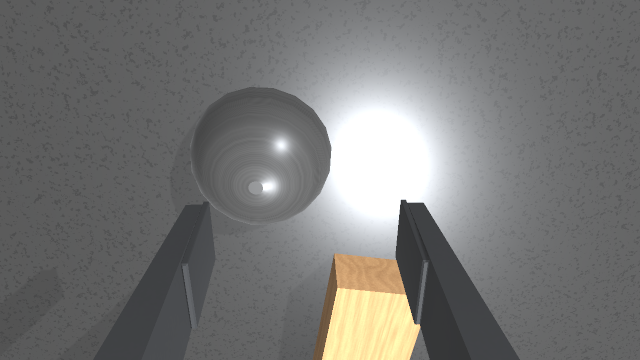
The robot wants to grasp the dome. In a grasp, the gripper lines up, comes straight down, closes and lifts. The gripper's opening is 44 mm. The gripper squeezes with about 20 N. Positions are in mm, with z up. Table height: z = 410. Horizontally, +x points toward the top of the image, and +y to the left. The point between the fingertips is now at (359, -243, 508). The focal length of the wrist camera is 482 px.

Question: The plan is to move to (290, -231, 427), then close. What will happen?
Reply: The fingers miss it, and close on air.
